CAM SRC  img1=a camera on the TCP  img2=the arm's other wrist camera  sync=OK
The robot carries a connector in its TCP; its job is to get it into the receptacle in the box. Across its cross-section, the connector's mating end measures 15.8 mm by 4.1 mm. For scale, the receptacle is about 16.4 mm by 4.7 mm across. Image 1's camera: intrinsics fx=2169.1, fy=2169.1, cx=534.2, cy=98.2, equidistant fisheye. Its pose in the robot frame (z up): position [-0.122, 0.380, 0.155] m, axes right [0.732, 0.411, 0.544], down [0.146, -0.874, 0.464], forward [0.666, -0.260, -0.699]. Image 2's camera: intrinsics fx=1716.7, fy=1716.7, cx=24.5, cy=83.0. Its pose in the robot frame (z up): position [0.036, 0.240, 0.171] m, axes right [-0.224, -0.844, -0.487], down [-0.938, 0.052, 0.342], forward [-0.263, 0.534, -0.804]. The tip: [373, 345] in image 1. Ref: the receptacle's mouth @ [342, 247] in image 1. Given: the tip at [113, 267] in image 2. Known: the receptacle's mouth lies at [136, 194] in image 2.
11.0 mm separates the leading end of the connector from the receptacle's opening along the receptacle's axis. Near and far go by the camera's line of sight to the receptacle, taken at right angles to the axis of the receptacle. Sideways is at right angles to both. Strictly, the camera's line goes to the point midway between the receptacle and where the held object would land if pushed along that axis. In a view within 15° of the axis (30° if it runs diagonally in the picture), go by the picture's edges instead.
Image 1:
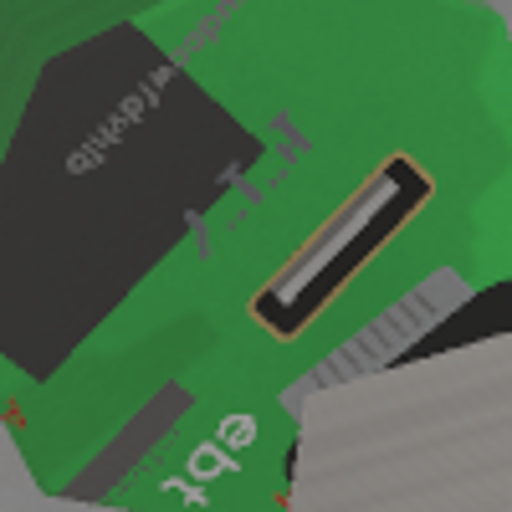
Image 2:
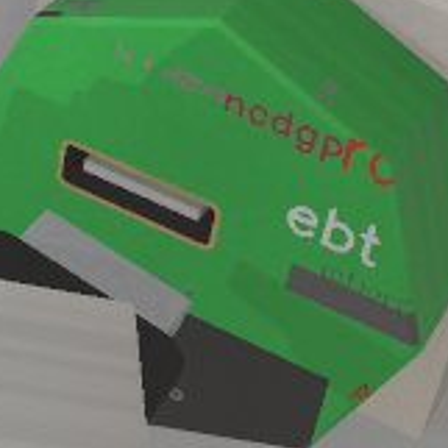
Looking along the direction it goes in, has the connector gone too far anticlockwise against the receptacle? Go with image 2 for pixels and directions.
No
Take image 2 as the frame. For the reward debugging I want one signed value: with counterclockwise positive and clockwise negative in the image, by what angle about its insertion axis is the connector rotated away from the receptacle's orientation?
-10°
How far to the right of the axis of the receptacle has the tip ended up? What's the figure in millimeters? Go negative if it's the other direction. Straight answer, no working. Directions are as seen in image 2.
+2.9
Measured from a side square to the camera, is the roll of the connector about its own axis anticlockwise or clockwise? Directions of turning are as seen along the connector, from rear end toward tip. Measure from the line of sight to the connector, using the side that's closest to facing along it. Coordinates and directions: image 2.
Anticlockwise
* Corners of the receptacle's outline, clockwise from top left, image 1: [398, 154], [432, 188], [287, 338], [250, 307]
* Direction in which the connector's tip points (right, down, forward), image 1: [-0.48, -0.39, 0.79]
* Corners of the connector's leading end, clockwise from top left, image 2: [47, 206], [193, 299], [179, 329], [35, 237]
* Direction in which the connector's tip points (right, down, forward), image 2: [0.51, -0.45, 0.73]
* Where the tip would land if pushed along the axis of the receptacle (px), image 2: [166, 206]
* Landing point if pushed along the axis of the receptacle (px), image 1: [313, 277]
